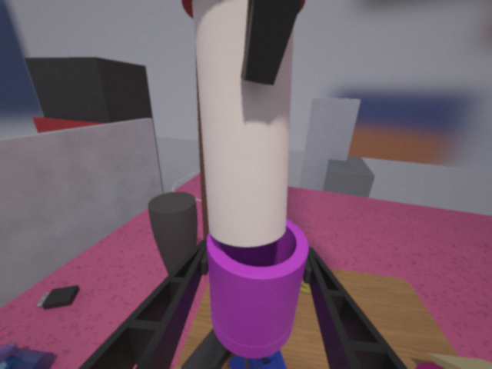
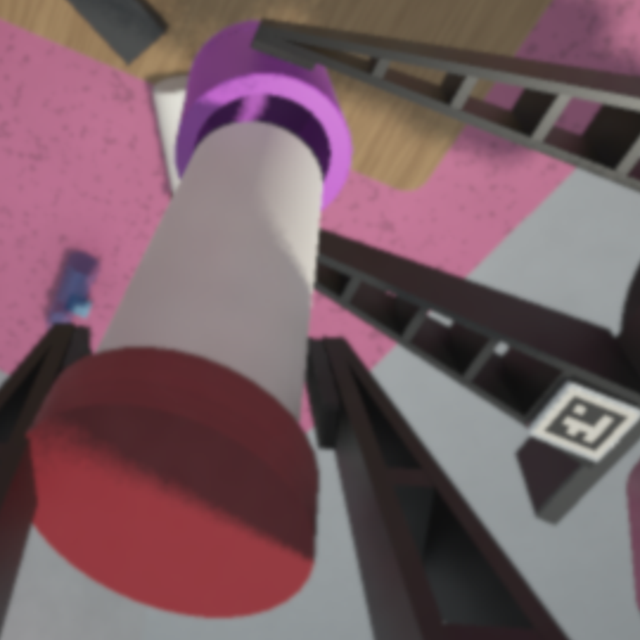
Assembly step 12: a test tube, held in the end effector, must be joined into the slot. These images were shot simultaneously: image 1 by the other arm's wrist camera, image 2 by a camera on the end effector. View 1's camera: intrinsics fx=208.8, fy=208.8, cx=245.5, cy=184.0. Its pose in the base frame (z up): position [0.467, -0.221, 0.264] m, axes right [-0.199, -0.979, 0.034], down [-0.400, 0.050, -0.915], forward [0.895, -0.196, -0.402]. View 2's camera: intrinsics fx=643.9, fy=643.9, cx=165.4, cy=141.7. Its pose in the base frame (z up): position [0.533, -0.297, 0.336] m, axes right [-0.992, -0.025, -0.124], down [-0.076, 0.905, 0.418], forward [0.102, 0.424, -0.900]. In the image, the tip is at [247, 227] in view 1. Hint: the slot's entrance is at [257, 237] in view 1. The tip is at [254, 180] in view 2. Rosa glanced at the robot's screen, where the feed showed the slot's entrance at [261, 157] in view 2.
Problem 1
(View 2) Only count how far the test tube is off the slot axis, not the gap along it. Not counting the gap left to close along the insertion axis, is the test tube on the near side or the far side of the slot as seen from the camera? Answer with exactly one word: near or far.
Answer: far

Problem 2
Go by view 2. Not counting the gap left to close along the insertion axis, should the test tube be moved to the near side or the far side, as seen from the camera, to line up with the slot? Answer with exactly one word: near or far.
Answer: near

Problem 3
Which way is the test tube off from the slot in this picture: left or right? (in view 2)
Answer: left

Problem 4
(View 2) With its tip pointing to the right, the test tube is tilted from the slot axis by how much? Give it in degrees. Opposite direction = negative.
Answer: 9.1

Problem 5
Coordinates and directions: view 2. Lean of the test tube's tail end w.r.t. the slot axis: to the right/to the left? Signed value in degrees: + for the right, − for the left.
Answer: -9.1
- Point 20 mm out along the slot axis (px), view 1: [260, 187]
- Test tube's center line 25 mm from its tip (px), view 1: [246, 158]
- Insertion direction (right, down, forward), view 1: [-0.03, 0.91, 0.42]
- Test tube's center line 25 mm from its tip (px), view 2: [234, 251]
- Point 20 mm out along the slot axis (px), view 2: [264, 207]
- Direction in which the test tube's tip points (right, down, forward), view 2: [0.26, -0.43, 0.87]
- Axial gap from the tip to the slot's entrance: 3.6 mm
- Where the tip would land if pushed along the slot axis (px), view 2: [253, 172]
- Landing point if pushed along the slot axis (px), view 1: [247, 235]
